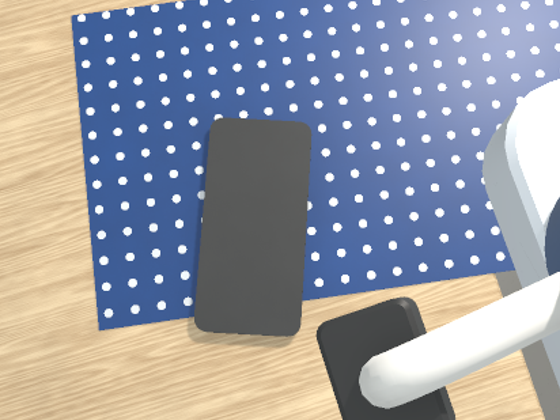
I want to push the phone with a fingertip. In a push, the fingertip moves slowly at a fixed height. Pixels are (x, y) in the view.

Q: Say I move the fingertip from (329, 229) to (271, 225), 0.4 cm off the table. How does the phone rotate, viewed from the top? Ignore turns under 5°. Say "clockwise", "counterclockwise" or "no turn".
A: no turn

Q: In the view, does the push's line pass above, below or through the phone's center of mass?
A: Through it

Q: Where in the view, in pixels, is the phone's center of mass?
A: (254, 224)

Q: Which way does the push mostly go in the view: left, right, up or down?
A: left
